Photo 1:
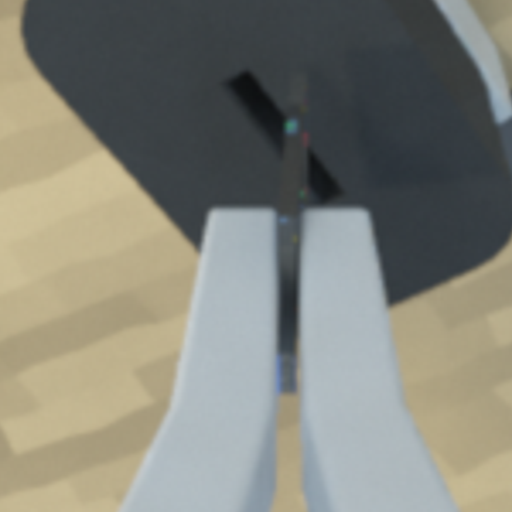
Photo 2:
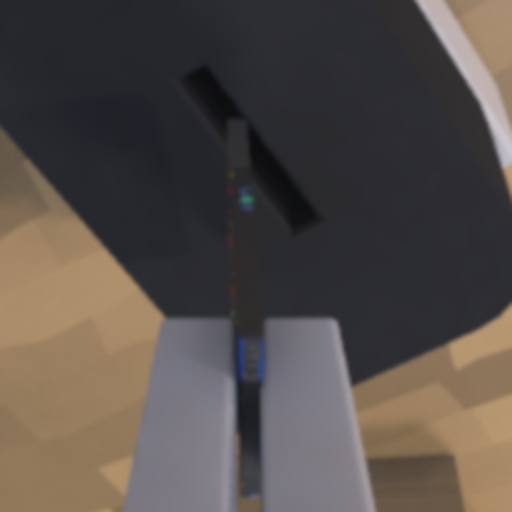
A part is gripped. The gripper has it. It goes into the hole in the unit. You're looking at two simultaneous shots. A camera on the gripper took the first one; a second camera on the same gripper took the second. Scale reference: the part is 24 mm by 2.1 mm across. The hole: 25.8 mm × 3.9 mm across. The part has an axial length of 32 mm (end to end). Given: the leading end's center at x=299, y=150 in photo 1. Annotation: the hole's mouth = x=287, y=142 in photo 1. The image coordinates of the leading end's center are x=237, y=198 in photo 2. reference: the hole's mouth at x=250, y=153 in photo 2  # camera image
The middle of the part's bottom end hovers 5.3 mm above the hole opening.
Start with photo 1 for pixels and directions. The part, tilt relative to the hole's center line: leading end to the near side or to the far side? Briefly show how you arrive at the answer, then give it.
Leading end at x=299, y=150
30 mm back along its center line: x=288, y=298
If it were straight, that would be at x=301, y=320
The difference has a component of 21.0 px to the near side
At about 6.51 px/mm, that's 21.0 / 6.51 = 3.2 mm
Its rear end leans asin(3.2 / 30) = 6° that way, so its leading end points to the far side
Answer: Far side

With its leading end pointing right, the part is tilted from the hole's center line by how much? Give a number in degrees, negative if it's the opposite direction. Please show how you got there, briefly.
Leading end at x=299, y=150
30 mm back along its center line: x=288, y=298
If it were straight, that would be at x=301, y=320
The difference has a component of 12.9 px left
At about 9.03 px/mm, that's 12.9 / 9.03 = 1.4 mm
Its rear end leans asin(1.4 / 30) = 3° that way, so its leading end points right
Answer: 3

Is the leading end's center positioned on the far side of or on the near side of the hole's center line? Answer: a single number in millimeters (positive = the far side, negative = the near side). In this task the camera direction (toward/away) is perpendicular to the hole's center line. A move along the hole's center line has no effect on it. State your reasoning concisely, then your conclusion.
Photo 1: leading end at x=299, y=150, hole at x=287, y=142
Photo 2: leading end at x=237, y=198, hole at x=250, y=153
Let g be the gap along the axis, d the offset away from photo 1's camera, and s the offset to the right in photo 1
s ≈ 1.6 mm
In photo 1 it looks 1.1 mm out along the axis: 0.62 g + 0.79 d - 0.01 s = 1.1
In photo 2 it looks 5.3 mm out along the axis: 0.56 g - 0.83 d = 5.3
Solving: g = 5.3 mm, d = -2.8 mm
Answer: -2.8

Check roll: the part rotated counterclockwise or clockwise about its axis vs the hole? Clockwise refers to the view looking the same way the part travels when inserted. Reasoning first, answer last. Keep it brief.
Across its leading end, its midline runs from x=291, y=150 to x=306, y=150
Matched to the hole, that would run from x=292, y=153 to x=305, y=147
So it's rolled about 32° clockwise
Answer: Clockwise

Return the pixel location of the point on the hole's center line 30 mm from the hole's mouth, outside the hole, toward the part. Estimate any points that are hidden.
x=287, y=302

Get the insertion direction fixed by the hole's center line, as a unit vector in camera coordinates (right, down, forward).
[0.00, -0.49, 0.87]

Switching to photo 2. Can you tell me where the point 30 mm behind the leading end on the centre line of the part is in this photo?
x=249, y=405

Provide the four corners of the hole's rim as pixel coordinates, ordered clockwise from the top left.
x=177, y=82, x=205, y=67, x=318, y=219, x=291, y=232

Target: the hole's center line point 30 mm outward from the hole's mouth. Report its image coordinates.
x=250, y=323

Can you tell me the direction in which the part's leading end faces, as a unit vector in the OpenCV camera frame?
[-0.05, -0.58, 0.81]

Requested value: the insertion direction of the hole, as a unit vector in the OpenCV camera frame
[0.00, -0.49, 0.87]

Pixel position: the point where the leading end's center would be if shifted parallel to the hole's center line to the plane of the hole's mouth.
x=237, y=172

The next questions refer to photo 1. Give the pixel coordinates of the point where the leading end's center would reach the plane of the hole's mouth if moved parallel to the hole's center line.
x=298, y=126
